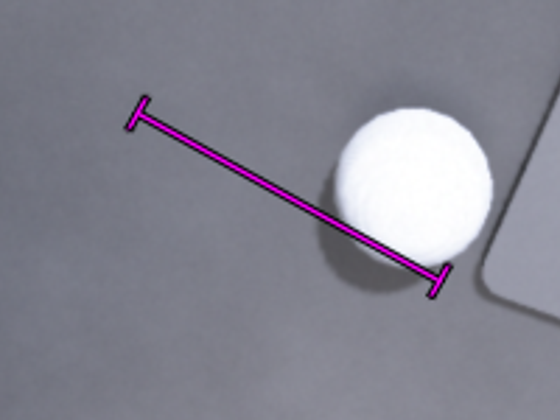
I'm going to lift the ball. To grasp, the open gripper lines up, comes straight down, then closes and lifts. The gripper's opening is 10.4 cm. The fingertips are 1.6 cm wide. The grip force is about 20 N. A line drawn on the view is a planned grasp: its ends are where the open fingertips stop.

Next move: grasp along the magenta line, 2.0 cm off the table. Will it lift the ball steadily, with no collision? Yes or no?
No
